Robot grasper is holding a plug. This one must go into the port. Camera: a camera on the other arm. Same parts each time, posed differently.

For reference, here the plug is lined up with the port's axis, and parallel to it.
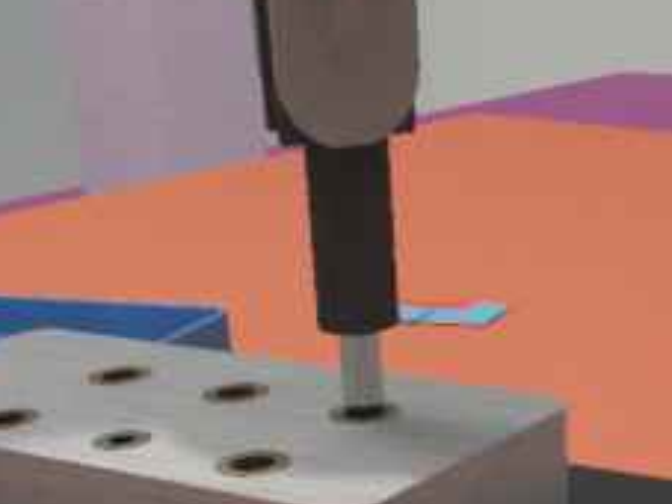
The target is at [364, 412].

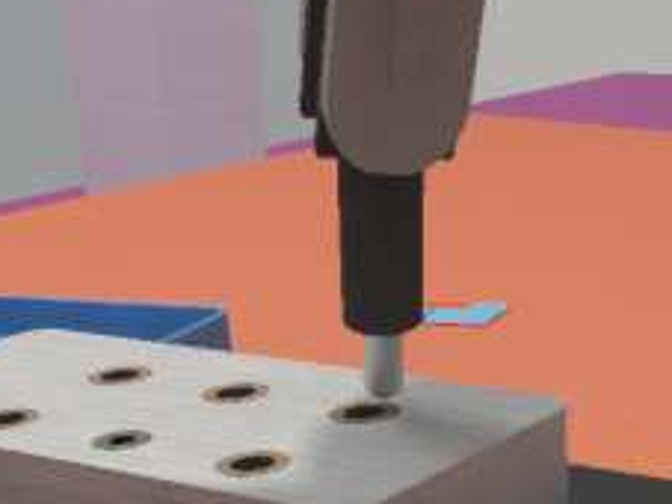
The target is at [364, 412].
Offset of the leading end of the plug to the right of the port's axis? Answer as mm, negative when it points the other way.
3
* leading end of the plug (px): [384, 390]
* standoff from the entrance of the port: 2 mm

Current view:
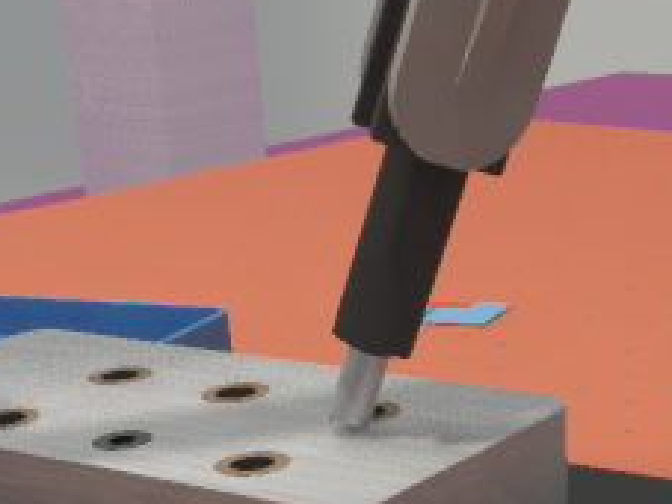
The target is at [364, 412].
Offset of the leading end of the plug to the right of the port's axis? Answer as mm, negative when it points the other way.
-2
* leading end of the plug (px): [346, 425]
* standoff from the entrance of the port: 1 mm

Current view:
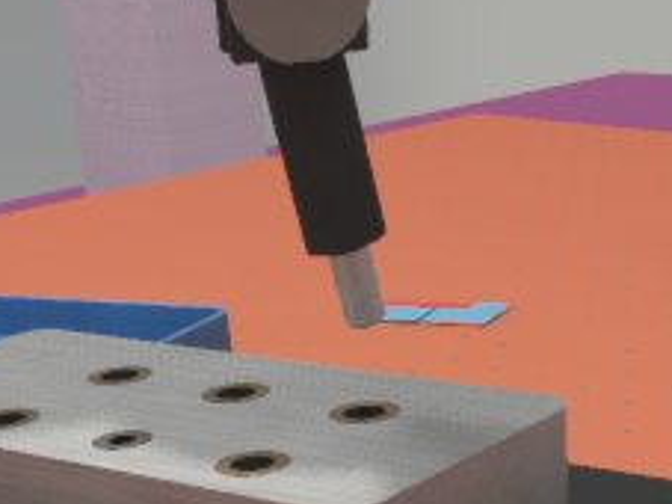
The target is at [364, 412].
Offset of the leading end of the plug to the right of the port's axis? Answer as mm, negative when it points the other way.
1
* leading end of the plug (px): [367, 324]
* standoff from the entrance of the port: 11 mm
